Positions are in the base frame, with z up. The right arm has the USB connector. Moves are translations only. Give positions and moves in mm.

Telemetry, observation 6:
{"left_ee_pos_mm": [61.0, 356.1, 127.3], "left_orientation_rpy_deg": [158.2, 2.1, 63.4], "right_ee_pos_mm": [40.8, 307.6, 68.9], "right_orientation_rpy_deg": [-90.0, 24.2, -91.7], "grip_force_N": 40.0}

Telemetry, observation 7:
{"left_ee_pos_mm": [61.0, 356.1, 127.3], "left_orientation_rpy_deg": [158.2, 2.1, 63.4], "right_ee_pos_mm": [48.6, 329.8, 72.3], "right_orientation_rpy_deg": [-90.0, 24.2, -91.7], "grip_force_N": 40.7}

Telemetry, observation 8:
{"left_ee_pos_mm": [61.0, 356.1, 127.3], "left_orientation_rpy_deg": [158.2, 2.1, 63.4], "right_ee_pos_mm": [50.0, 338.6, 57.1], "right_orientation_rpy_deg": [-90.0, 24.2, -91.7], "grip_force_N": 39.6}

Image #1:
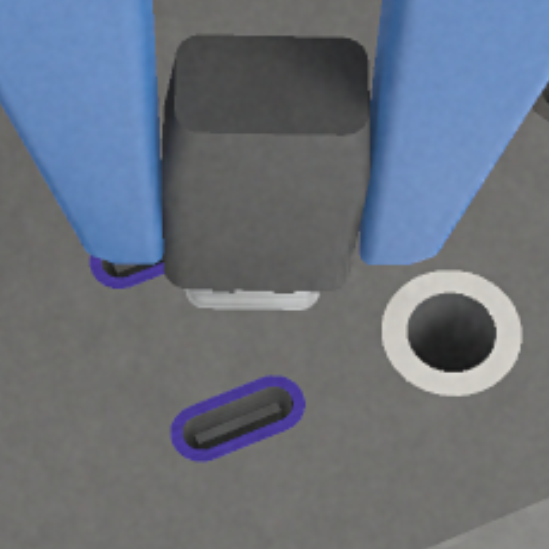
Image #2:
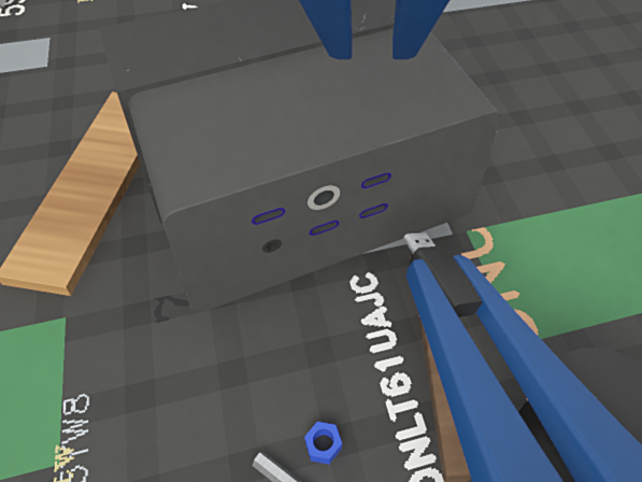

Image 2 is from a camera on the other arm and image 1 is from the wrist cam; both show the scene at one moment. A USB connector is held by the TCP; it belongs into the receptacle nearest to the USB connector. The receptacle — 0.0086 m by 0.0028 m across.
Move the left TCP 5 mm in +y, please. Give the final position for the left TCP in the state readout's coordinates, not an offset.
[61.0, 361.1, 127.3]

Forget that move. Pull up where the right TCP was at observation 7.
[48.6, 329.8, 72.3]
